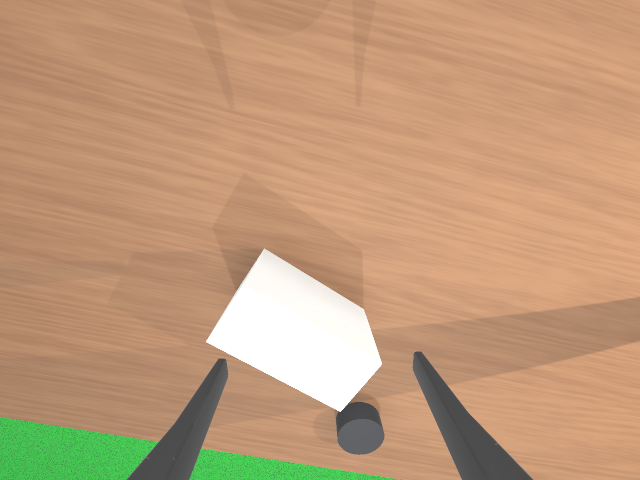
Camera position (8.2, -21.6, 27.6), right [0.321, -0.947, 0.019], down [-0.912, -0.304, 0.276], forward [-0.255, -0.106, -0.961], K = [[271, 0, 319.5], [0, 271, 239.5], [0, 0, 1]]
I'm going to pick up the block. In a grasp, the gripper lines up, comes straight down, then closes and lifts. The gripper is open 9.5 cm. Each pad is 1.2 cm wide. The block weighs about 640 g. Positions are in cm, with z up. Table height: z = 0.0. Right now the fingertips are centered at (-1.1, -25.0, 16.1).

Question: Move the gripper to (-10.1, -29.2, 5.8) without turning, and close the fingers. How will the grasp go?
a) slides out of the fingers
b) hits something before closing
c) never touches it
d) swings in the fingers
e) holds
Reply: a

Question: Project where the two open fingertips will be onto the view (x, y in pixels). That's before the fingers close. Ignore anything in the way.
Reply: (280, 374) and (377, 371)

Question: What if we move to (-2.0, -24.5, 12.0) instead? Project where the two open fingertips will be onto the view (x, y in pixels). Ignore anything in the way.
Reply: (235, 330) and (378, 326)

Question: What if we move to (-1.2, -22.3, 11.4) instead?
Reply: (208, 307) and (350, 302)

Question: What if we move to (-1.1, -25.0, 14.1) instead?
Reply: (237, 342) and (401, 336)

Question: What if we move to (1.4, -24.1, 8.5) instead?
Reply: (254, 264) and (380, 260)
